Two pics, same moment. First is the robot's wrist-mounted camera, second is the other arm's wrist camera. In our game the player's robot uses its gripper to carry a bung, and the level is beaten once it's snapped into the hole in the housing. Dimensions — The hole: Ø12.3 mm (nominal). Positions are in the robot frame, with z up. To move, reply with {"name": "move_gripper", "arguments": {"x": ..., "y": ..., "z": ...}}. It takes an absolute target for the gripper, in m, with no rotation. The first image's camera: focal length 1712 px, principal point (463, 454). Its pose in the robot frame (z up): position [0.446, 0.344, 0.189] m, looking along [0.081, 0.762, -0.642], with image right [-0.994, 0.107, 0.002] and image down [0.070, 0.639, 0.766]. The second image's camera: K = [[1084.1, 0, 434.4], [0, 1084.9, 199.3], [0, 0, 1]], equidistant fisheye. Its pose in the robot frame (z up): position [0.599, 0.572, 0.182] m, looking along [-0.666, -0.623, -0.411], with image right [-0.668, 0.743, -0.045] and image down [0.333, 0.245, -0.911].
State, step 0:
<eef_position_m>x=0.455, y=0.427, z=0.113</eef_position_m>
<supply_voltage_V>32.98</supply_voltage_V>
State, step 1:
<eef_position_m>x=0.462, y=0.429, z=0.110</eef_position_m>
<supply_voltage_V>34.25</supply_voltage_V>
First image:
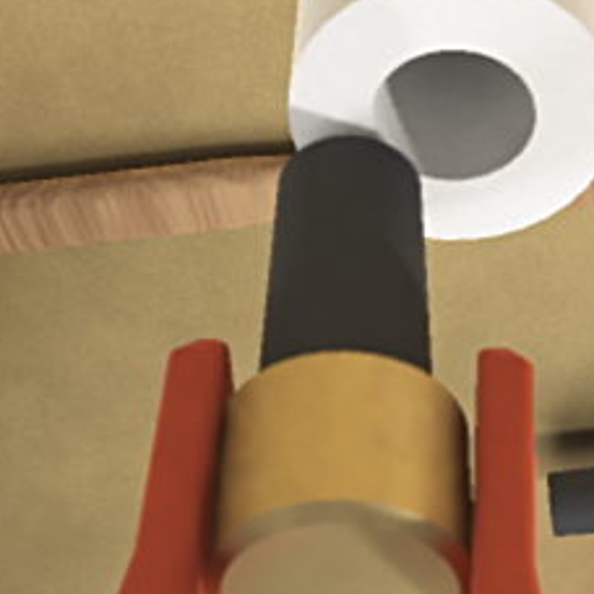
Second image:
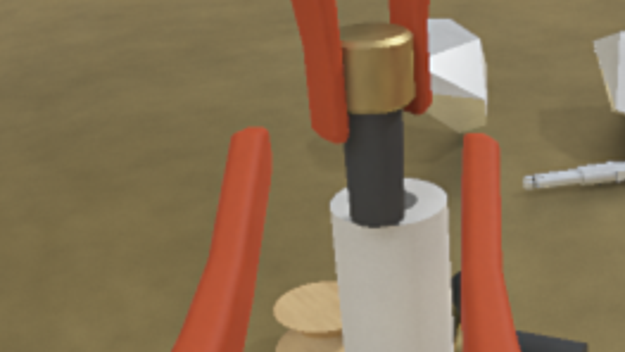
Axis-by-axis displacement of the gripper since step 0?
x=0.007, y=0.002, z=-0.003

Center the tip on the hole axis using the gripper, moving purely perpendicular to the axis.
{"name": "move_gripper", "arguments": {"x": 0.453, "y": 0.424, "z": 0.110}}
